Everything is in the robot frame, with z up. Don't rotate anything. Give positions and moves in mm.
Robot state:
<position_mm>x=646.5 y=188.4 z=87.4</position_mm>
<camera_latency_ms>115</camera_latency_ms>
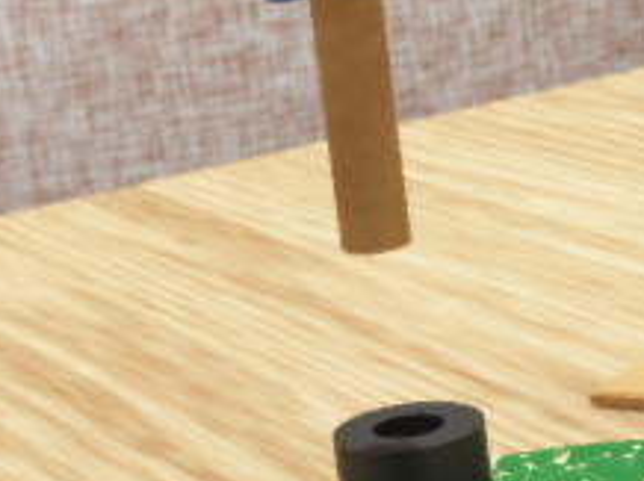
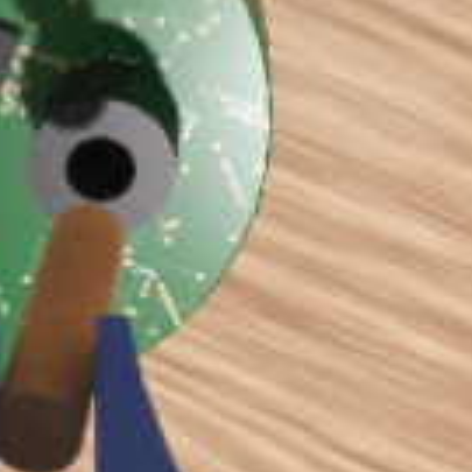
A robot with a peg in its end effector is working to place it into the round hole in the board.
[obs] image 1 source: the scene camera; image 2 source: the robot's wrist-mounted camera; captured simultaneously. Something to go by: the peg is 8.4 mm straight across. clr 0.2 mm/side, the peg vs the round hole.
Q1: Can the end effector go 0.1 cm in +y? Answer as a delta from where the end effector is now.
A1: x=0.0 y=1.0 z=0.0
